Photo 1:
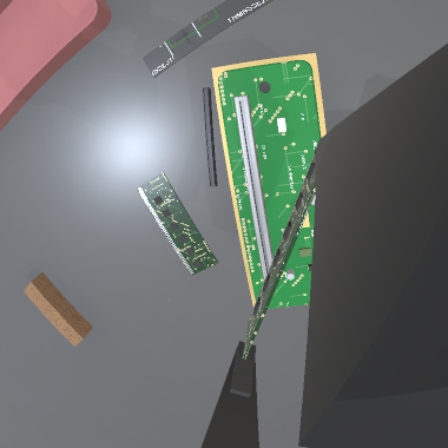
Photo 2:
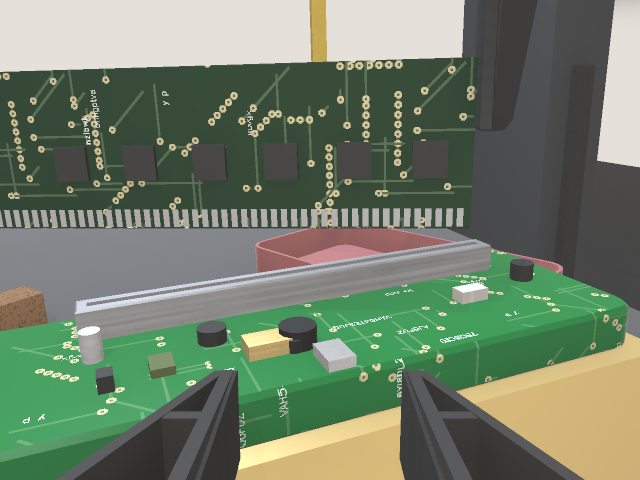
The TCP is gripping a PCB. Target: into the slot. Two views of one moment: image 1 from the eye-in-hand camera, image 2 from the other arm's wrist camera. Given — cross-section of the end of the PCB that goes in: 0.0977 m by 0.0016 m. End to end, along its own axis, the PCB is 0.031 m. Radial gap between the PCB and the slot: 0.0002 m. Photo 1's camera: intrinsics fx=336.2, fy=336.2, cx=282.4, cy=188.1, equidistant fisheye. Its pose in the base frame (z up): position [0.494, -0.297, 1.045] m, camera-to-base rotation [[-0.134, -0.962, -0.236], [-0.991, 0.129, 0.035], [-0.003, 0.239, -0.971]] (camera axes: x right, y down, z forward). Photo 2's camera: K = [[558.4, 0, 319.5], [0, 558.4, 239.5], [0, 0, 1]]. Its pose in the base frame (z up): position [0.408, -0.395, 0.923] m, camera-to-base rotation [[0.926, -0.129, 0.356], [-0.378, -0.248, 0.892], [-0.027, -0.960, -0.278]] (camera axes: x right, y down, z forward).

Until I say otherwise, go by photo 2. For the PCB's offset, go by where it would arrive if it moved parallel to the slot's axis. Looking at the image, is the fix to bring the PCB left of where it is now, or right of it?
The fix is to bring it right.
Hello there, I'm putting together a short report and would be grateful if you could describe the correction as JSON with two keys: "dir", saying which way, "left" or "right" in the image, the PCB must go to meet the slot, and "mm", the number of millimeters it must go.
{"dir": "right", "mm": 17.9}
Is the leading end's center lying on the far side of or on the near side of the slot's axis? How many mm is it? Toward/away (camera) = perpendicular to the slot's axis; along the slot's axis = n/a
Near side, 15.6 mm
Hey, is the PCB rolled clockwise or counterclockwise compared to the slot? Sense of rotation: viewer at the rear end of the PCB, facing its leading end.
Clockwise
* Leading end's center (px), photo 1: (280, 244)
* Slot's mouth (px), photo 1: (255, 196)
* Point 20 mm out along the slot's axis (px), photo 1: (252, 208)
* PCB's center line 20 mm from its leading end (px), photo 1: (279, 263)
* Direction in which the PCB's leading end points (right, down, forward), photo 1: [0.00, -0.24, 0.97]
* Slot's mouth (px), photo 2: (306, 269)
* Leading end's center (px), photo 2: (222, 227)
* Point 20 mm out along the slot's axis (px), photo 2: (303, 187)
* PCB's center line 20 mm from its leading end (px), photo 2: (214, 127)
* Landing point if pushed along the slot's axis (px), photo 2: (227, 298)
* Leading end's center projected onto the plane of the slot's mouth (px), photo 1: (280, 233)
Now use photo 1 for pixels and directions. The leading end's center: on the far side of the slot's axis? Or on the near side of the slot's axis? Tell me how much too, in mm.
Far side, 17.9 mm
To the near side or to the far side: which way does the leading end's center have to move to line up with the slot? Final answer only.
Near side
